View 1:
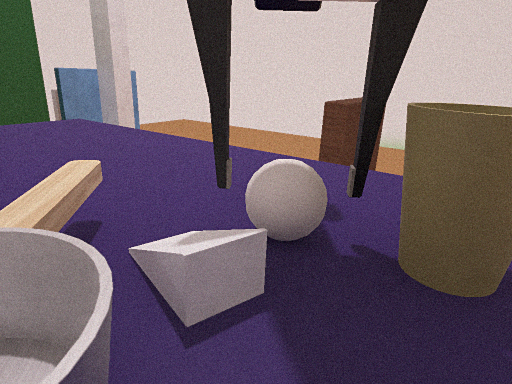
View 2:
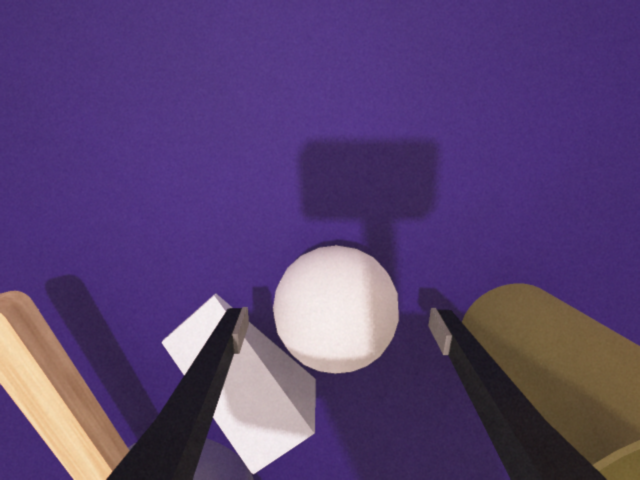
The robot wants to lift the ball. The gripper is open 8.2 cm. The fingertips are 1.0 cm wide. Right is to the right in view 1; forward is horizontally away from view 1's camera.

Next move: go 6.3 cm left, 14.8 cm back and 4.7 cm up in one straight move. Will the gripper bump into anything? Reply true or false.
false
